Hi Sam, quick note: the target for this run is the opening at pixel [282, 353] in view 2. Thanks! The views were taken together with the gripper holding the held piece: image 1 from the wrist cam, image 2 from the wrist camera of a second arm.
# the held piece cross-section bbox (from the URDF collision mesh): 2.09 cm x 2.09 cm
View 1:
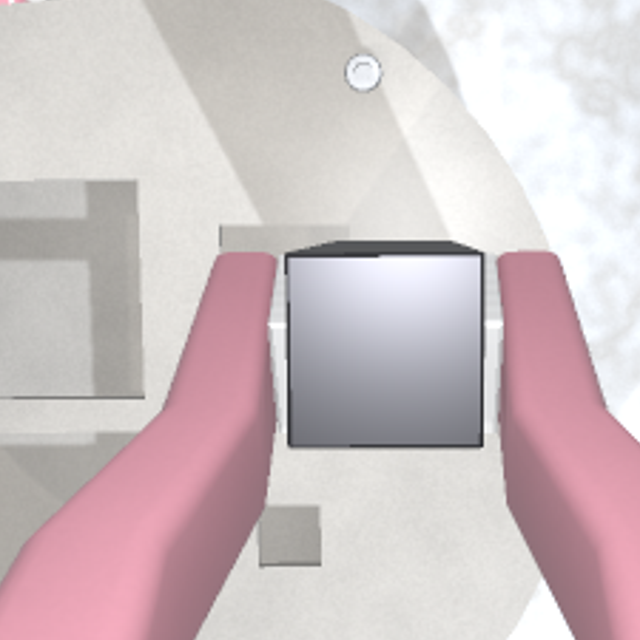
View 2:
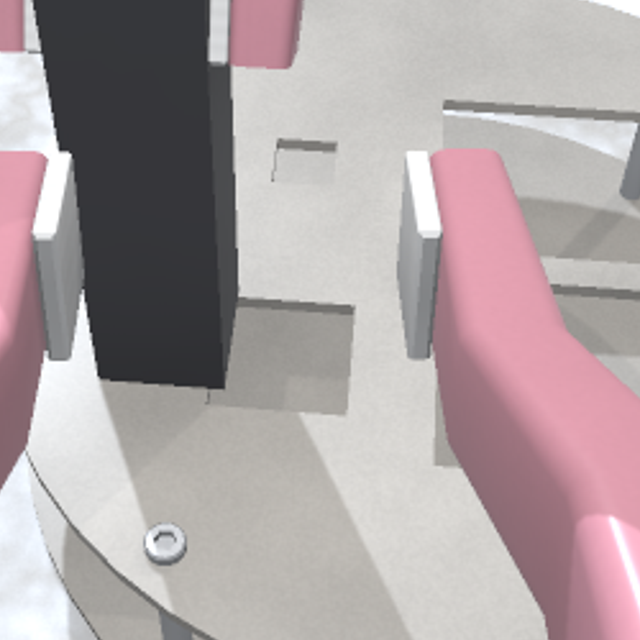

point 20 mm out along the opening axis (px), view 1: [272, 297]
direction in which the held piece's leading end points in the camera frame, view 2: [0.01, 0.63, 0.77]
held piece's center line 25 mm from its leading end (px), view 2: [160, 238]

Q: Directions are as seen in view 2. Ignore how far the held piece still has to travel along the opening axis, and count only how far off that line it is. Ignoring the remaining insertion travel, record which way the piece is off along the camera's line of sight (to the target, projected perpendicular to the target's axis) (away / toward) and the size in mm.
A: Away, 4.8 mm
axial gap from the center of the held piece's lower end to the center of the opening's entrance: 0.1 mm
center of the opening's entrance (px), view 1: [285, 290]
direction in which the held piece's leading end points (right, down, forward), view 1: [0.00, -0.13, 0.99]
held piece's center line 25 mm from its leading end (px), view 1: [391, 310]
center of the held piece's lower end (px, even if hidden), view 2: [170, 336]
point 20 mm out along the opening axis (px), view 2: [283, 277]
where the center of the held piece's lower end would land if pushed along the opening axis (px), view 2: [170, 336]
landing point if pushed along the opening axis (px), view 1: [393, 299]
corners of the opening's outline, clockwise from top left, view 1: [219, 225], [349, 225], [350, 353], [222, 354]
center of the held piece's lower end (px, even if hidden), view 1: [393, 299]
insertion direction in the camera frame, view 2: [0.01, 0.63, 0.77]

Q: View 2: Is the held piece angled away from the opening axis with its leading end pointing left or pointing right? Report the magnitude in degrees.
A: 0°

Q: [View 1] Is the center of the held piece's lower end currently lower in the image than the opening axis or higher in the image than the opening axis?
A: lower

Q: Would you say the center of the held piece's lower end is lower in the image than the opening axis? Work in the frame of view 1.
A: yes
